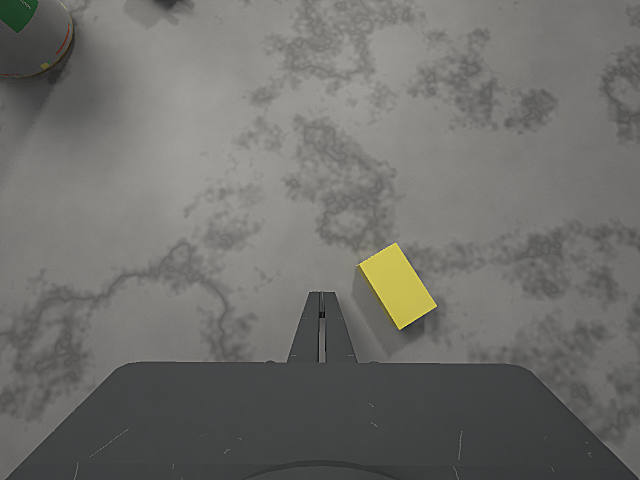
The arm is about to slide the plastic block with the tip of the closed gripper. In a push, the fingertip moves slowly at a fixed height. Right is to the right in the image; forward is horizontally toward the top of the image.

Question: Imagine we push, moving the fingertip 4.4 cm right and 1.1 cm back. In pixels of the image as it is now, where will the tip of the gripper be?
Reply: [392, 311]

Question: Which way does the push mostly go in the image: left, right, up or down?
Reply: right

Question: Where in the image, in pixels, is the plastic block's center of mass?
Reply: [393, 284]

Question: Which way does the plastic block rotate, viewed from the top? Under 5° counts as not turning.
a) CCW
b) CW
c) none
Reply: a

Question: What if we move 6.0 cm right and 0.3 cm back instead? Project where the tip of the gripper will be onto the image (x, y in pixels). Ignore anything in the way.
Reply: [416, 299]
